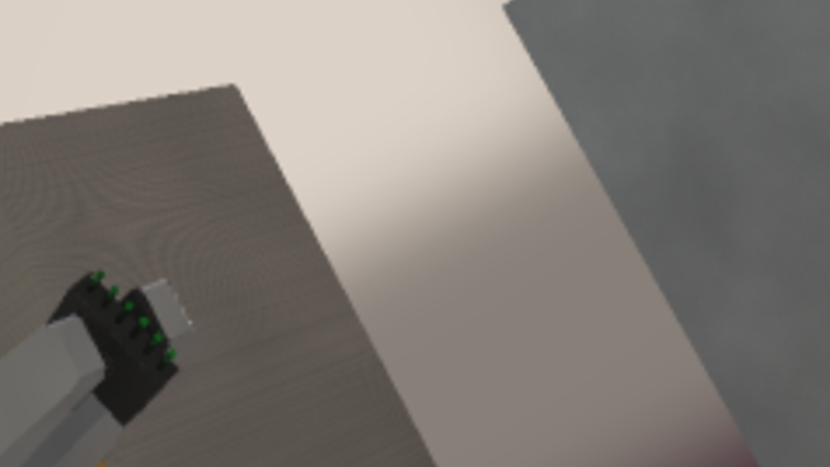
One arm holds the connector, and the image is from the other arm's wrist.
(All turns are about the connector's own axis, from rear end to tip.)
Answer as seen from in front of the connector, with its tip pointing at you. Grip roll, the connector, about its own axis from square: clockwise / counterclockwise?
counterclockwise

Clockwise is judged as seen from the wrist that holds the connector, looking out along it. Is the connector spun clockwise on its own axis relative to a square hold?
yes
